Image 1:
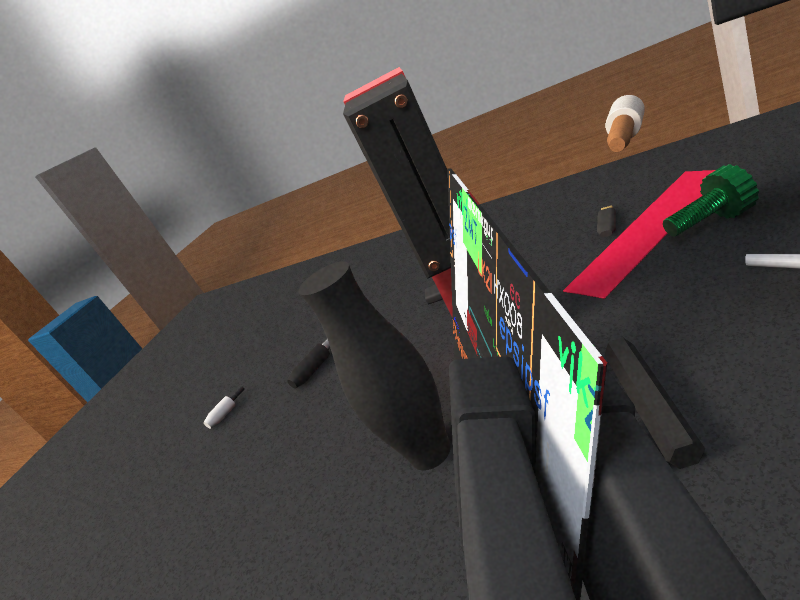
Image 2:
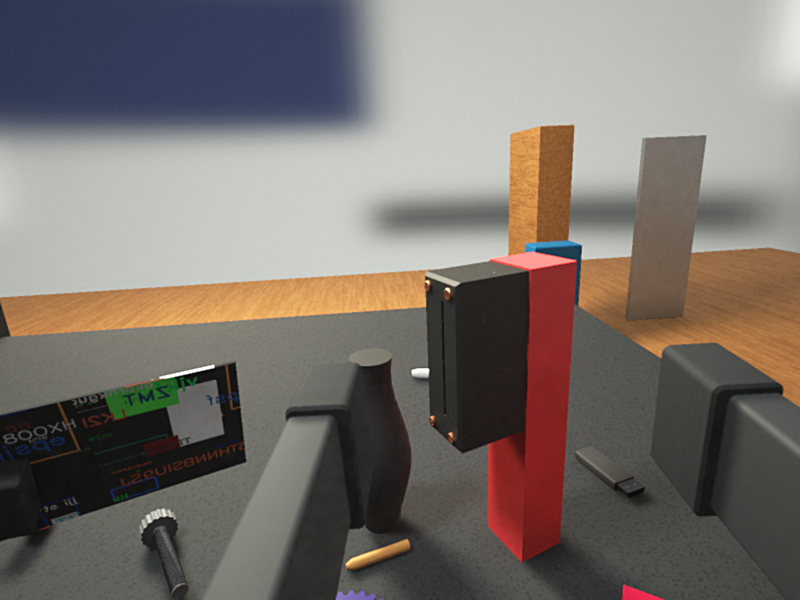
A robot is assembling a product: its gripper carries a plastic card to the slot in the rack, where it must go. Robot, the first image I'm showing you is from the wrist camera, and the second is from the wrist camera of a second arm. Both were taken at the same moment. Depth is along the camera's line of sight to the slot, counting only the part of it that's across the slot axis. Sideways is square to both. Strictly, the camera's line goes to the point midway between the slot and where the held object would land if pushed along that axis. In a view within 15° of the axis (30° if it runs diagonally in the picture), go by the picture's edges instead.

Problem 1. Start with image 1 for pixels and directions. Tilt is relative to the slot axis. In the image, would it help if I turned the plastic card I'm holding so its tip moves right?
Yes

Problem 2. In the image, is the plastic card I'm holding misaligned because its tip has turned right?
No

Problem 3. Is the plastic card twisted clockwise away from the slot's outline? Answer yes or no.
Yes

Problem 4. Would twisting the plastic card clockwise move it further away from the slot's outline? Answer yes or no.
Yes

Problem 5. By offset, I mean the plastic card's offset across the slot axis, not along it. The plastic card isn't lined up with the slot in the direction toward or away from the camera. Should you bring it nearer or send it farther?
Nearer

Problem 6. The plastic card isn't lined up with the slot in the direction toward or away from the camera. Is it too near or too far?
Too far

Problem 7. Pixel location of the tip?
(452,271)

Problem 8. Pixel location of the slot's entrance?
(421,183)

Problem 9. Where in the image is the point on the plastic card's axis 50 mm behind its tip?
(501,380)

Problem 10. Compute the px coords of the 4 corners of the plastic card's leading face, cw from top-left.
(447,174), (451,173), (456,353), (453,353)

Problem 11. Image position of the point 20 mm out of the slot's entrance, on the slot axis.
(426,196)

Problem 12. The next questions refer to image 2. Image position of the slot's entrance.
(443,360)

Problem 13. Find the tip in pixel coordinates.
(241,416)

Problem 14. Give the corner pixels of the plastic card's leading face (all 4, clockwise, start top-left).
(235,363), (236,365), (246,460), (245,458)

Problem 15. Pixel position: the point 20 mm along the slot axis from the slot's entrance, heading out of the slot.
(403,371)

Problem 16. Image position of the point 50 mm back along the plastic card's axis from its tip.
(75,462)

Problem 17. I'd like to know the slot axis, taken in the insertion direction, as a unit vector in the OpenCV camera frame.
[0.89, -0.17, 0.43]

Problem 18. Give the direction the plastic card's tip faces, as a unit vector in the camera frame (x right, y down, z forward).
[0.87, -0.17, 0.45]

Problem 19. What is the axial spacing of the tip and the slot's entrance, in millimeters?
85.6 mm

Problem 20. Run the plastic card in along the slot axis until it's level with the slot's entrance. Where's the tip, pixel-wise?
(443,362)

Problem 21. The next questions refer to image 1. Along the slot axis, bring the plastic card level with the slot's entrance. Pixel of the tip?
(421,186)

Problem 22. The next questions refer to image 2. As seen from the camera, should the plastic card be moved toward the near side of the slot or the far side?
near

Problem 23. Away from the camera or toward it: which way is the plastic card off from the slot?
away

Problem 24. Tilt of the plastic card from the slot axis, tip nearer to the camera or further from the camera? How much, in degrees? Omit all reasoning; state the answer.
further, 2 degrees

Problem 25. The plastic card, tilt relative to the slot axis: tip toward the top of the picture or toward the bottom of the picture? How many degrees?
up, 1 degree
